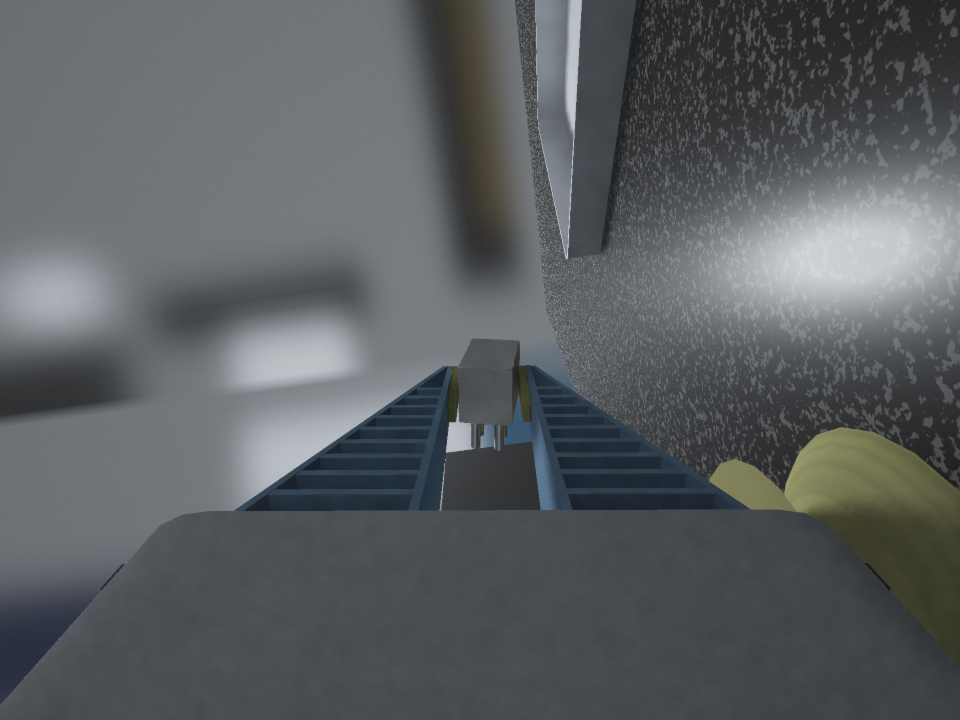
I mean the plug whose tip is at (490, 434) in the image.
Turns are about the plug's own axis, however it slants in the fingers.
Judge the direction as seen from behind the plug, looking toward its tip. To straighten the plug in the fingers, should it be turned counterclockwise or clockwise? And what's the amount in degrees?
8° counterclockwise

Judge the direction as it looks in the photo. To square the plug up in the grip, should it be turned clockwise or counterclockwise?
Counterclockwise

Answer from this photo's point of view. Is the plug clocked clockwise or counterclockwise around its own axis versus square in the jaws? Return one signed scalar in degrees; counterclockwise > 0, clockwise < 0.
-8
